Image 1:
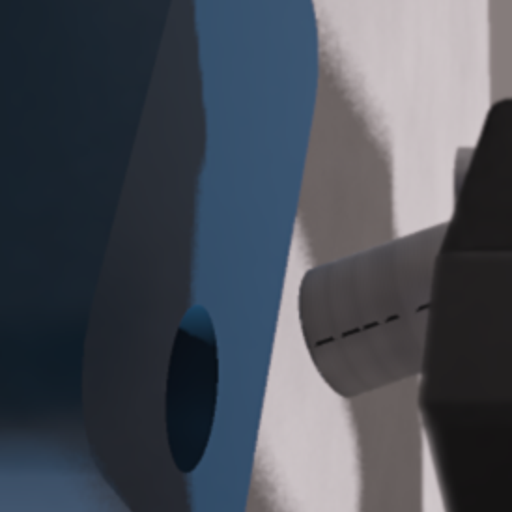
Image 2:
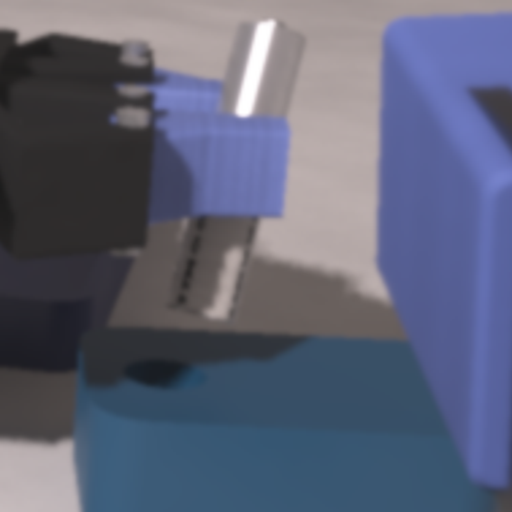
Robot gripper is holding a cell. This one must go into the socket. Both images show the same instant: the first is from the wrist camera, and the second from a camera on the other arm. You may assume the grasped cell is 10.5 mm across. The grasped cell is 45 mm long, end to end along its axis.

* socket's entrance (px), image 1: (193,387)
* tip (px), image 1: (327,334)
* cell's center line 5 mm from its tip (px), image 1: (386,313)
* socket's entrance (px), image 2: (164,374)
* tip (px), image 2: (199,315)
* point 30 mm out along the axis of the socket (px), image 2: (180,180)
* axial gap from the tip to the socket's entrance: 9 mm
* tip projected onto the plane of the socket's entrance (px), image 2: (194,375)
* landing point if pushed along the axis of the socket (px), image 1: (204,334)
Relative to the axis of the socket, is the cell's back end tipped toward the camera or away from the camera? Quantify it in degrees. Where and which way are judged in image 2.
away, 18°
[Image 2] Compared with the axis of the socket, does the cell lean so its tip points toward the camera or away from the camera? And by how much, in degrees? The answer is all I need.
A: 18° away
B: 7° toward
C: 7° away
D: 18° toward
D
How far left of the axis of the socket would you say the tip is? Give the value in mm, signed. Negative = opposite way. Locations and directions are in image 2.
-4
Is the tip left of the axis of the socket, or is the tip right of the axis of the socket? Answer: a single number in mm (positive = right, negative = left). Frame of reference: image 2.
4
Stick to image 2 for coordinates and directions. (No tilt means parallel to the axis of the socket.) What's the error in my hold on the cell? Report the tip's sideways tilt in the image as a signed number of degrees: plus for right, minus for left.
-10°
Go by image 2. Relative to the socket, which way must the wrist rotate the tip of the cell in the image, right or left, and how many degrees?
Right, 10 degrees
